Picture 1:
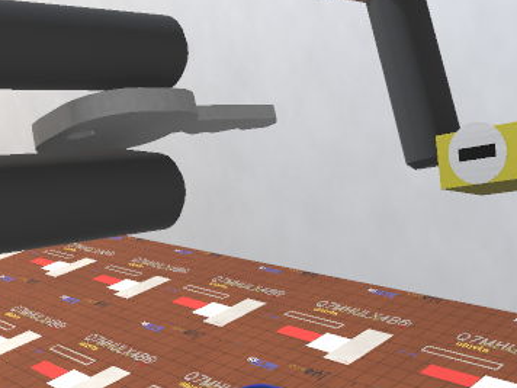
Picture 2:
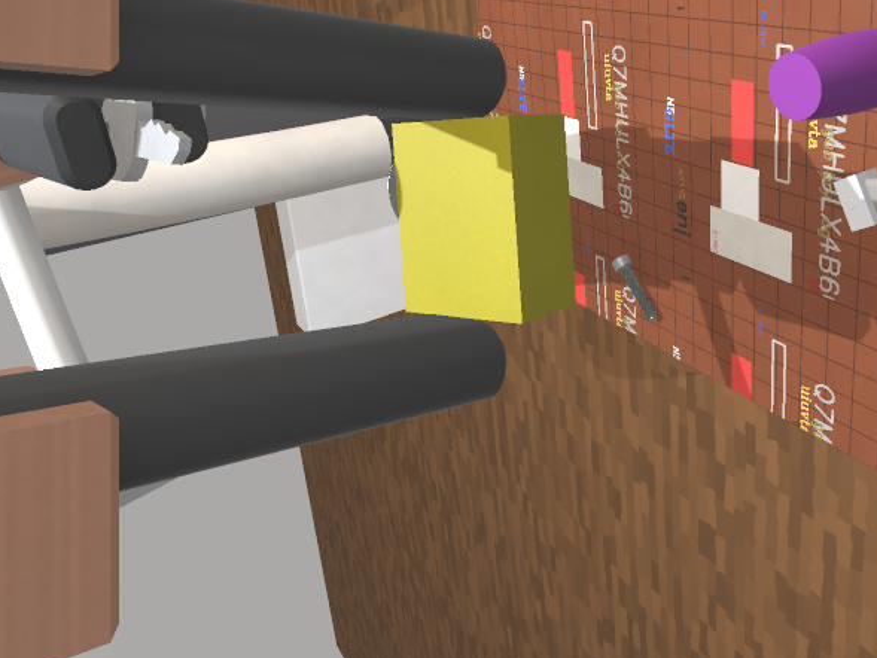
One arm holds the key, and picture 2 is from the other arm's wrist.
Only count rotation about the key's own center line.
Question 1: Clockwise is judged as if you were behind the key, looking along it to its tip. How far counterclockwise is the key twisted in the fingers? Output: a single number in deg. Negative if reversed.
+20
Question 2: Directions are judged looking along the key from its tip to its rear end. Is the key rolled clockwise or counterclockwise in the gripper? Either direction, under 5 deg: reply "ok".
Clockwise
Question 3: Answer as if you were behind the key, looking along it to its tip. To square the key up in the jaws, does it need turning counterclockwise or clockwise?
Clockwise
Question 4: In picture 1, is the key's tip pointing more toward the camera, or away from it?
Away
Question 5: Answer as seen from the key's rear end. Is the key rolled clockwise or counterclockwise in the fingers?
Counterclockwise
